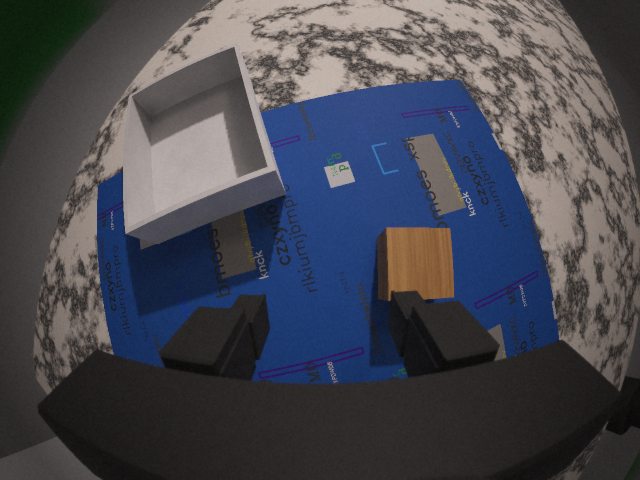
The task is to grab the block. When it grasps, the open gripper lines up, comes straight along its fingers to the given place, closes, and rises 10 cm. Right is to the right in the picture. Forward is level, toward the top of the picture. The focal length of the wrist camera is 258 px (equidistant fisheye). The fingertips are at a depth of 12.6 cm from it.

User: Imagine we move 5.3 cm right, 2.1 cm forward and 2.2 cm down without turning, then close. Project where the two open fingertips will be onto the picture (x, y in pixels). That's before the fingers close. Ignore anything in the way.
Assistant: [365, 272] and [458, 267]

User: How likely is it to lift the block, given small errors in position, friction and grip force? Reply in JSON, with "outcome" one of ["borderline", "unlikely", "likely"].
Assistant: {"outcome": "likely"}

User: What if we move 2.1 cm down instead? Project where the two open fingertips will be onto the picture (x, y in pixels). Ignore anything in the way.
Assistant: [276, 308] and [380, 306]

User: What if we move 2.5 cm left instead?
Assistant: [222, 308] and [339, 310]

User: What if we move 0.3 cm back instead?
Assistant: [268, 317] and [389, 314]

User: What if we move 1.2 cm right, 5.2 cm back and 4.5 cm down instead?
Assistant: [301, 378] and [390, 375]
